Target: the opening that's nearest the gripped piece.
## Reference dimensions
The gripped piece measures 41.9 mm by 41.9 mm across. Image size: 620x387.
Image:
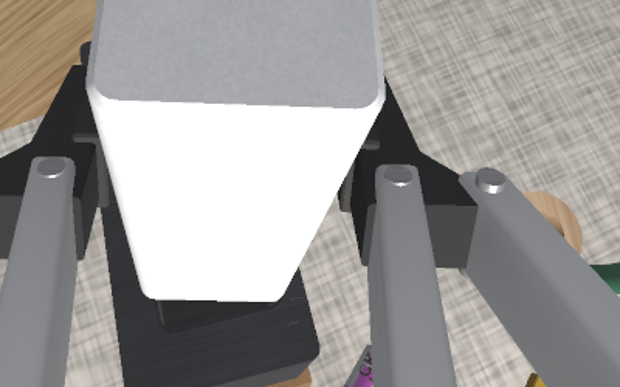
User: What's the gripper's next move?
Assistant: Twist the gripped piece 14 degrees counterclockwise, as seen from its rear end. Move the gripped piece 1.1 mm left and 3.6 mm up in the image. Then slide it straight in.
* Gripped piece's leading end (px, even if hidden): (215, 226)
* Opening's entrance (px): (211, 254)
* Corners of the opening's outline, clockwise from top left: (142, 209), (254, 184), (284, 302), (162, 333)
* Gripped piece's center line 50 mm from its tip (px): (220, 171)
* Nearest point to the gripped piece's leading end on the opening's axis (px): (211, 214)
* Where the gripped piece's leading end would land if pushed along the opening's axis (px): (214, 265)
